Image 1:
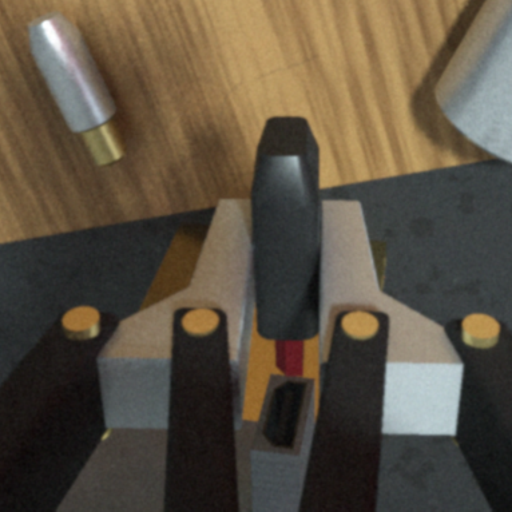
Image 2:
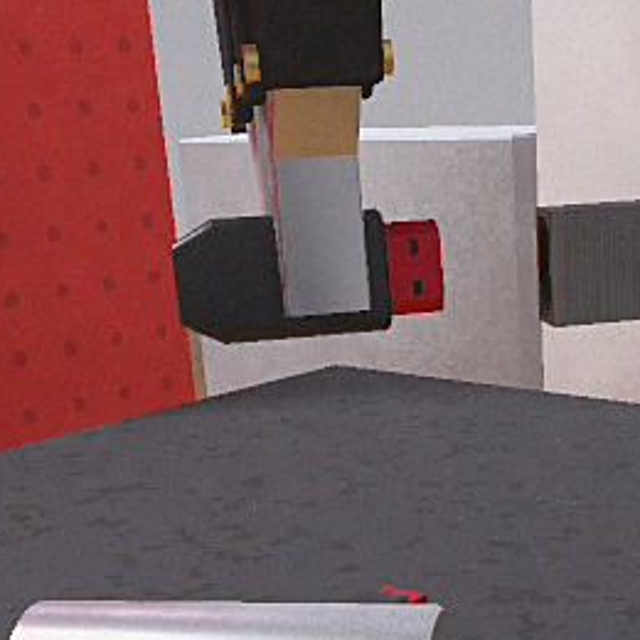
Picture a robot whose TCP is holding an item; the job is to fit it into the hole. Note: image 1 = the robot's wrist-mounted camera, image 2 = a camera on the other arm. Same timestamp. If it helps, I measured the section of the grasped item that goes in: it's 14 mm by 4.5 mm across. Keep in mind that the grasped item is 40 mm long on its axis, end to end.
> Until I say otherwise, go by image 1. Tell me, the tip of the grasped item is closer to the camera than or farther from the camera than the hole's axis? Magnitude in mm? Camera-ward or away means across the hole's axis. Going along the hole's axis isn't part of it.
1.6 mm closer

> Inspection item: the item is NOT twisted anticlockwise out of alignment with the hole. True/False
False

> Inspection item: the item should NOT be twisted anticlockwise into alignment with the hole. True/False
True
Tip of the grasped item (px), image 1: (290, 346)
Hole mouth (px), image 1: (284, 412)
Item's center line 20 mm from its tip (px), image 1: (288, 248)
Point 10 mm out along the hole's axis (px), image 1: (283, 369)
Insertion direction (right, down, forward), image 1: [0.00, 0.89, 0.46]
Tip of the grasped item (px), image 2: (439, 265)
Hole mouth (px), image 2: (544, 267)
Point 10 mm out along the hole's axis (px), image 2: (483, 272)
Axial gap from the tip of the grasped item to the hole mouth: 16.7 mm
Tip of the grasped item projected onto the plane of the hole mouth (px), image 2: (541, 257)
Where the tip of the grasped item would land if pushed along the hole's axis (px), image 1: (291, 419)
